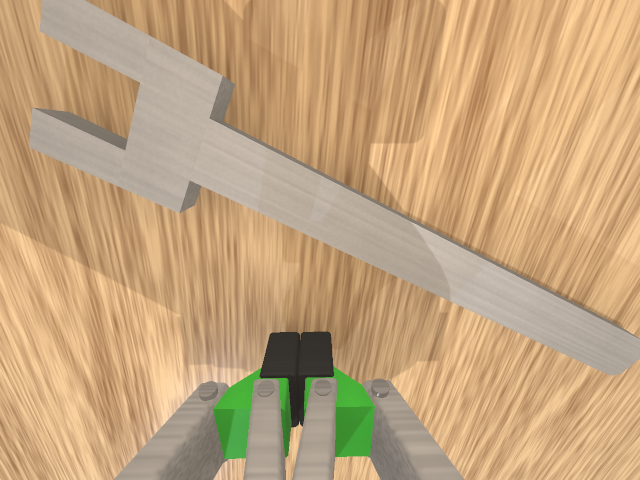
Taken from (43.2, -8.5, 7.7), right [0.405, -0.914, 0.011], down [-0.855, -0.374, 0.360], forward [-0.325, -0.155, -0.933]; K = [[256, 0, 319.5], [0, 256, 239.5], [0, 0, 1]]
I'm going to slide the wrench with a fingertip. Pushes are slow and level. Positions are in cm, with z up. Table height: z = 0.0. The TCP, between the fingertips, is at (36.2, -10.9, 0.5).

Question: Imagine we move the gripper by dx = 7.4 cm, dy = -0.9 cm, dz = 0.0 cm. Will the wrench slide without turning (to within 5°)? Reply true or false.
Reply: false

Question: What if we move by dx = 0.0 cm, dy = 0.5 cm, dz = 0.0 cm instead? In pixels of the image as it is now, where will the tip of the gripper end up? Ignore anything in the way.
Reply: (287, 352)

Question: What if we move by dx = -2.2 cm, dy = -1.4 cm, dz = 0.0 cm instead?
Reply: (312, 406)
